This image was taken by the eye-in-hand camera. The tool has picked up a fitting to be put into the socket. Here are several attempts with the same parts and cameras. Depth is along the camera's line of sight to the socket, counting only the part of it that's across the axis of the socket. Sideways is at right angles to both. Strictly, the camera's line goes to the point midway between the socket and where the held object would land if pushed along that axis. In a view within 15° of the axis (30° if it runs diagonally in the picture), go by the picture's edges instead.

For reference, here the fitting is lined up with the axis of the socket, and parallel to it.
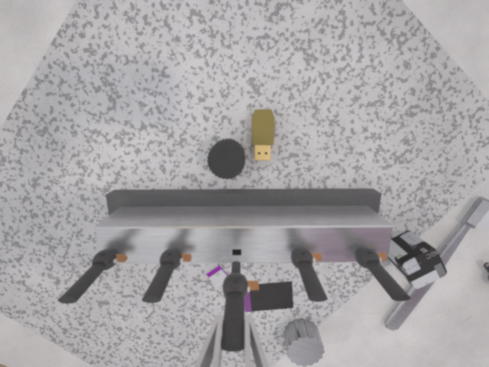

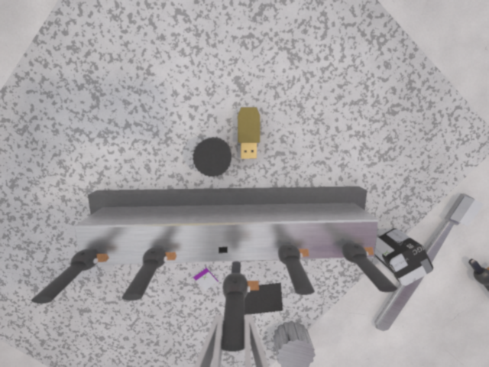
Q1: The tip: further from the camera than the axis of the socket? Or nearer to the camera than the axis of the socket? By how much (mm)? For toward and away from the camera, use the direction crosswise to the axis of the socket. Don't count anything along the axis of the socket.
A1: further, 3 mm

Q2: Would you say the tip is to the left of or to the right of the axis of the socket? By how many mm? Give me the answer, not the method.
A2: right, 8 mm

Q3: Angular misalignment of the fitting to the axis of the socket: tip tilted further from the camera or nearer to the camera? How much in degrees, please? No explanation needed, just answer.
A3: nearer, 2 deg

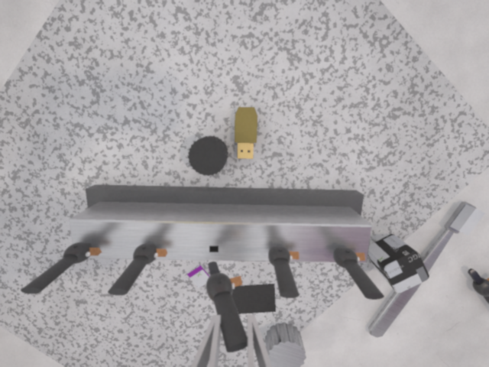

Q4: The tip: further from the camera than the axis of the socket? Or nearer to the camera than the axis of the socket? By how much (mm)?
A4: further, 3 mm

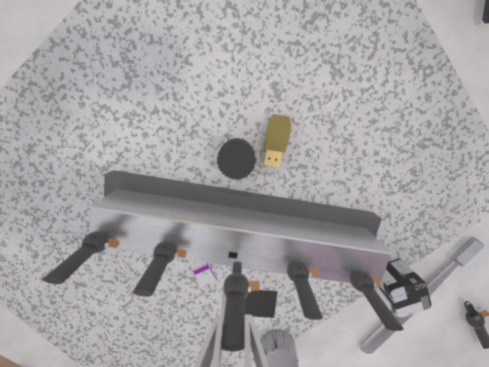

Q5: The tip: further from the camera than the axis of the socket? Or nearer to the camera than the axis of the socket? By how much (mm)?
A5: 0 mm

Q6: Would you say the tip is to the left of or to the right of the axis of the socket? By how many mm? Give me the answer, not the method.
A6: right, 3 mm

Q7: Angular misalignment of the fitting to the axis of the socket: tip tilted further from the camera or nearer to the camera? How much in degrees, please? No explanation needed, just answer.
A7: 0 deg

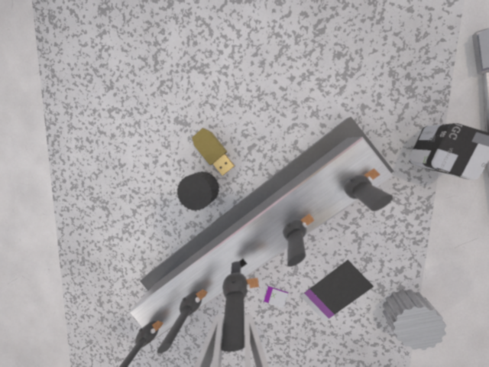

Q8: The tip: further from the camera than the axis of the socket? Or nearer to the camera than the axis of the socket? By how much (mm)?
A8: nearer, 2 mm

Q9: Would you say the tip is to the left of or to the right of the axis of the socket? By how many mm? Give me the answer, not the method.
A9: left, 3 mm

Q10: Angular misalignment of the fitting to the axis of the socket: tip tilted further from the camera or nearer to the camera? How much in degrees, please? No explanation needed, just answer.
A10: nearer, 2 deg

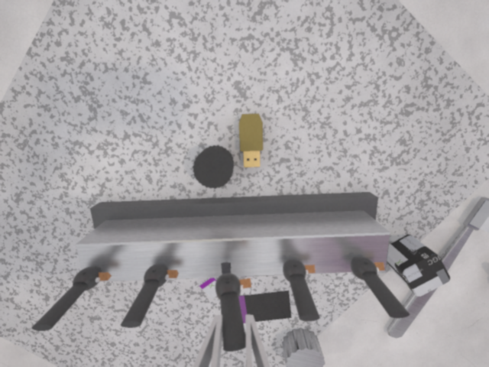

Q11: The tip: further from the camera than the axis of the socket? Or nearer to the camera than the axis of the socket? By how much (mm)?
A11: nearer, 3 mm

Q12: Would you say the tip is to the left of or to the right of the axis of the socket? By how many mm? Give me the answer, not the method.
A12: left, 1 mm

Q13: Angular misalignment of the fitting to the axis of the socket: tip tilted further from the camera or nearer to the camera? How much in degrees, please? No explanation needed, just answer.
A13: further, 1 deg

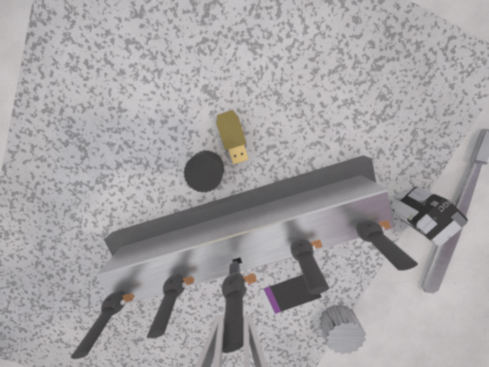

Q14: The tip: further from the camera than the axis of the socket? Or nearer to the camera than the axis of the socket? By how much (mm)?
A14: nearer, 3 mm

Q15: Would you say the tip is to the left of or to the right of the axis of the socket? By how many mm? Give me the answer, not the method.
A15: left, 1 mm

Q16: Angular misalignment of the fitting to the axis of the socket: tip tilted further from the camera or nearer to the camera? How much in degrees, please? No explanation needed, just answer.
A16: 0 deg

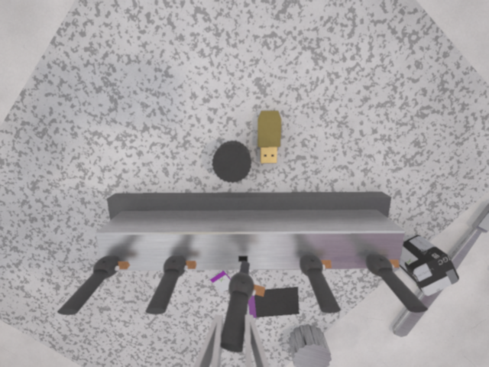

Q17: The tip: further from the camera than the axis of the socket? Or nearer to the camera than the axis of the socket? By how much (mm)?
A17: nearer, 1 mm

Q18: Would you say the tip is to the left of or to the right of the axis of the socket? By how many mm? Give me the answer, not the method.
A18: right, 1 mm

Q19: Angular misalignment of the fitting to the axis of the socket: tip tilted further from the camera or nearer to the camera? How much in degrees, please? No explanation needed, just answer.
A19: 0 deg
